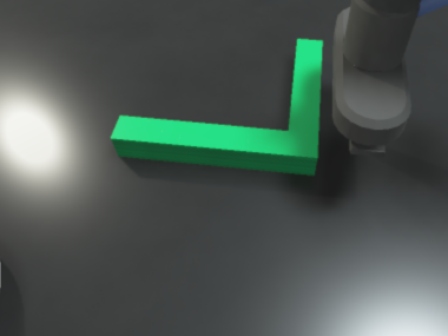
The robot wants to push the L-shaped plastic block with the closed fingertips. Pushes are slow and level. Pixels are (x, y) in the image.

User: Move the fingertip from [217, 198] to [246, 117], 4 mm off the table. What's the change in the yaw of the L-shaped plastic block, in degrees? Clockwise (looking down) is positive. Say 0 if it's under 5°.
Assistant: 10
